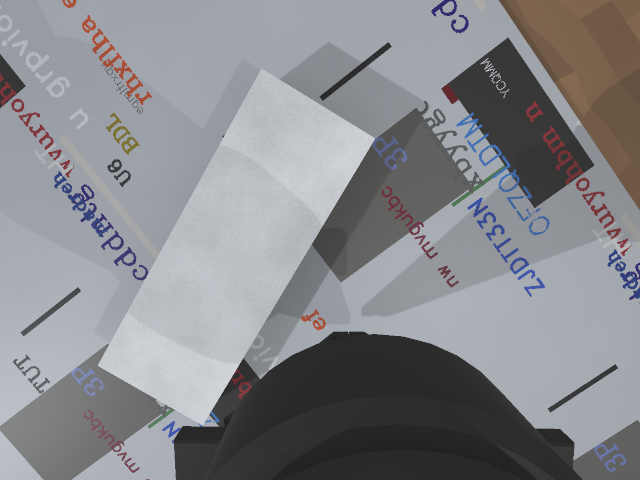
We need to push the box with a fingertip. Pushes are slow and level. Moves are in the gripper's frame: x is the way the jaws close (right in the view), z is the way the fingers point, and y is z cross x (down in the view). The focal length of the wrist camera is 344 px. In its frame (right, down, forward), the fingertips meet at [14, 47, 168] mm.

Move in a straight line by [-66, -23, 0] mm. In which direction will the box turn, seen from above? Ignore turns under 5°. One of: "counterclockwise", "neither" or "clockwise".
clockwise
